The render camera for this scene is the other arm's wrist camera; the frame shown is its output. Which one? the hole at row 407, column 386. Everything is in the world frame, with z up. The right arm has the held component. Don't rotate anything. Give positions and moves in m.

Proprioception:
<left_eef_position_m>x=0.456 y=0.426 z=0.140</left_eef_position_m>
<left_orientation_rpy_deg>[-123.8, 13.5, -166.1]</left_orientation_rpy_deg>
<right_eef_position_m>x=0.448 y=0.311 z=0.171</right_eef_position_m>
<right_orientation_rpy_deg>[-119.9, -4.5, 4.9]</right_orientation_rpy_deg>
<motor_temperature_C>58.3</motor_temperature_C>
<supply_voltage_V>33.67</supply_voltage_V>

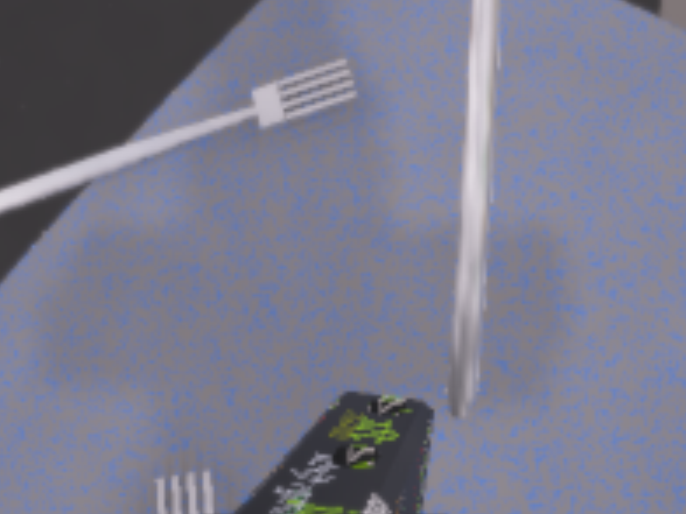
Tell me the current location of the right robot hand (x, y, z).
x=0.448 y=0.311 z=0.171
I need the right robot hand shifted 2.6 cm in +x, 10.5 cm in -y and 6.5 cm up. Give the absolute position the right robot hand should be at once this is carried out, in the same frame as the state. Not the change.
x=0.474 y=0.206 z=0.236
